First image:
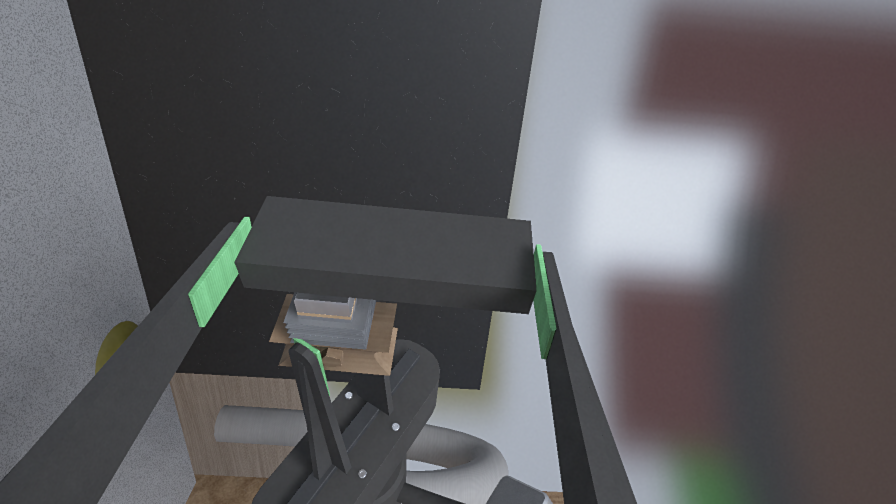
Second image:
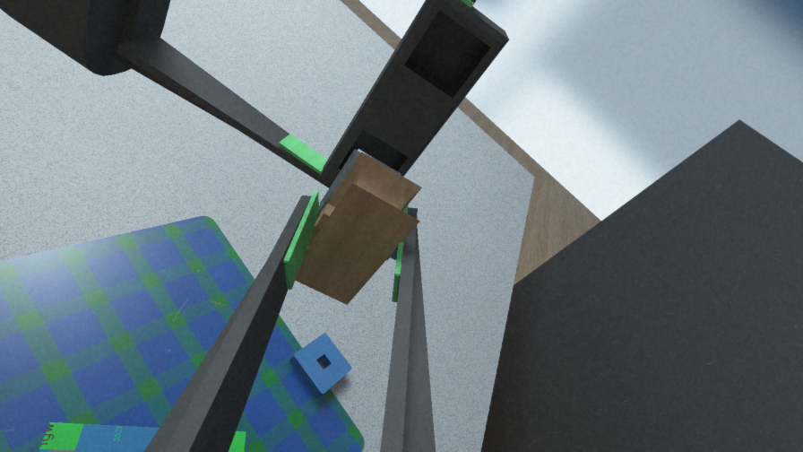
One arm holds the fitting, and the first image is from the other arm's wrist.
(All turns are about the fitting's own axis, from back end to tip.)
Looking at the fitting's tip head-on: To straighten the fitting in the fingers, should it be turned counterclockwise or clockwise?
clockwise
